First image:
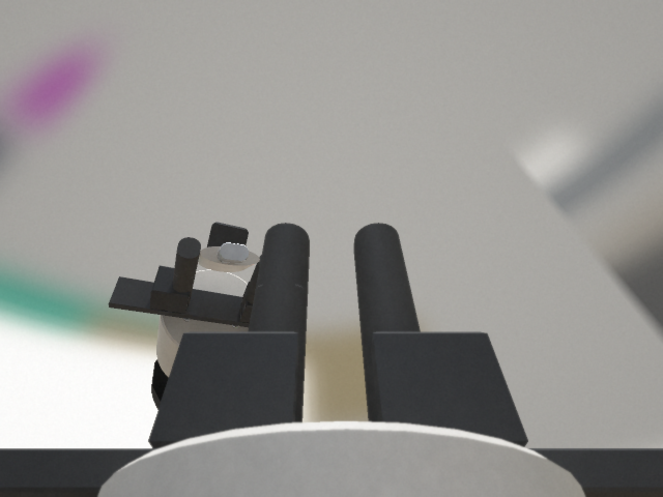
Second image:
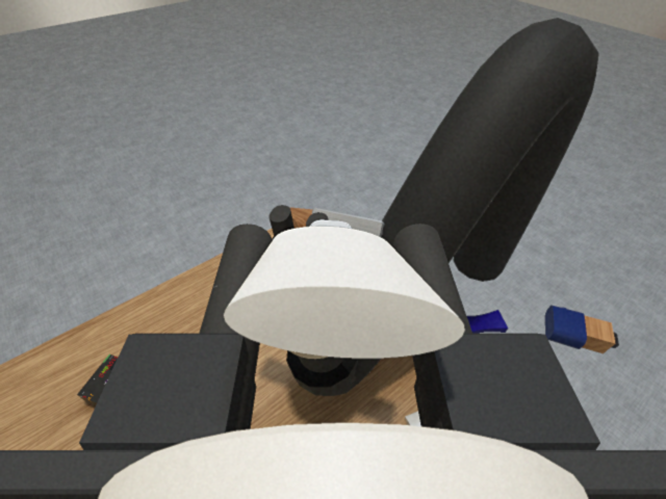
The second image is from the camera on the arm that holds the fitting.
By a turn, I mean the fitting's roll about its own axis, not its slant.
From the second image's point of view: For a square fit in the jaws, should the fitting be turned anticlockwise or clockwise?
anticlockwise
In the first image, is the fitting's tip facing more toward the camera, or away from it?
toward
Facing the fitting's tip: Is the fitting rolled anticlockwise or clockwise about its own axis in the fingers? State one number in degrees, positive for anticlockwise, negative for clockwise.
4
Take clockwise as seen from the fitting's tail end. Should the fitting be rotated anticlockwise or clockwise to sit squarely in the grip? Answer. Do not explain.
anticlockwise
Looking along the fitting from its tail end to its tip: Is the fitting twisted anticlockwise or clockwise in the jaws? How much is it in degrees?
4 degrees clockwise
